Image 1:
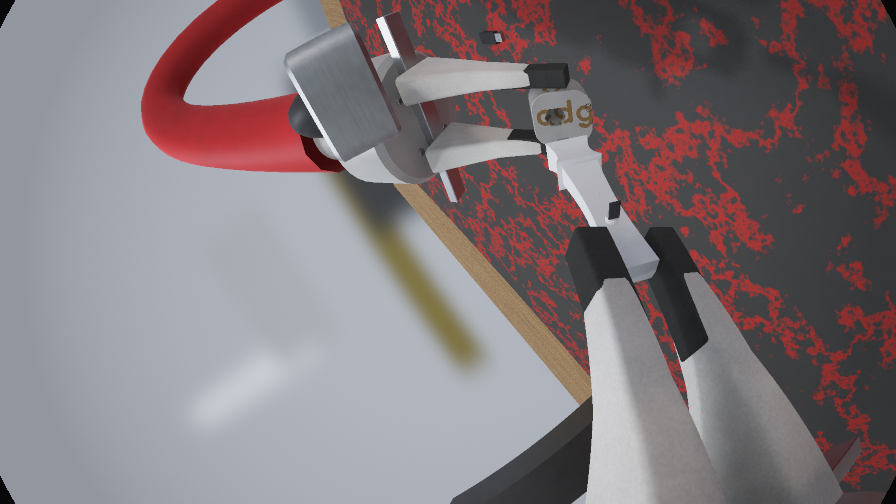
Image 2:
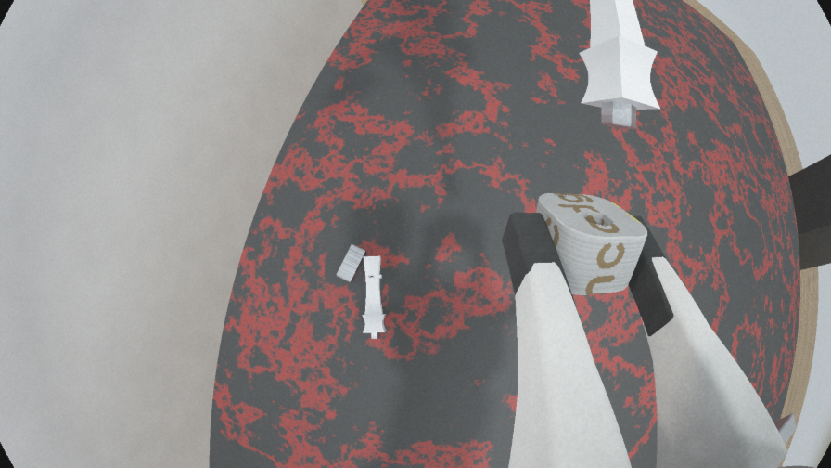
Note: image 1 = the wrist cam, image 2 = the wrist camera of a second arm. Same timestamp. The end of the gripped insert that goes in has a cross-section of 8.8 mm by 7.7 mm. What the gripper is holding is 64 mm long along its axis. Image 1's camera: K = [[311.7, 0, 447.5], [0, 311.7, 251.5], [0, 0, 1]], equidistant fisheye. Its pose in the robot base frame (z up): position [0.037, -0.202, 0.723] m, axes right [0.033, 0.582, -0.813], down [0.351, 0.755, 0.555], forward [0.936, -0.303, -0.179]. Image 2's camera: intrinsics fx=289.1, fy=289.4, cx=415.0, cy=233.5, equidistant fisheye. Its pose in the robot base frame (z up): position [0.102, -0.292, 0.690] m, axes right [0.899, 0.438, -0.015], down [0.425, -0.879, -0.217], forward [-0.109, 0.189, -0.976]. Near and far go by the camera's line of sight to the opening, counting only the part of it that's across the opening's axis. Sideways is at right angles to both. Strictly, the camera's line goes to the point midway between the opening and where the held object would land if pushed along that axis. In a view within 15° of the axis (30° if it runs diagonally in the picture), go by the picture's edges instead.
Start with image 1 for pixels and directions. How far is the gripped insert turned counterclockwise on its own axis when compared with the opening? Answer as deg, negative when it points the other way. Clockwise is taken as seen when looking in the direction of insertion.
0.7

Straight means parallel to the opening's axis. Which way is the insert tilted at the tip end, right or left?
Left

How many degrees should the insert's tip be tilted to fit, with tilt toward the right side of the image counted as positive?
9.3°

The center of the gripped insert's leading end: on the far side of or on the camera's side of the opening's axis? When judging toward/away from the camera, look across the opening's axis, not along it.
Far side
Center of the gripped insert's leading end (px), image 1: [563, 146]
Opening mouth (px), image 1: [555, 117]
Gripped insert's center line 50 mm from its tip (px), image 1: [615, 235]
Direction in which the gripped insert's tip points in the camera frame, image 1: [-0.02, -0.74, 0.68]
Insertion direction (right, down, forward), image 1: [0.13, -0.77, 0.63]
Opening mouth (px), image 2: [595, 217]
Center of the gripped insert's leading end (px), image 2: [618, 126]
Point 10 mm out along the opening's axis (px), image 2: [604, 179]
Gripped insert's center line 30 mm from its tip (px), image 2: [611, 10]
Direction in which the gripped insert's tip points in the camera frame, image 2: [0.01, 0.95, 0.31]
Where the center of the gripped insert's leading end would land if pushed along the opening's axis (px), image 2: [600, 217]
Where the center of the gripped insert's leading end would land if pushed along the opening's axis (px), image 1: [555, 120]
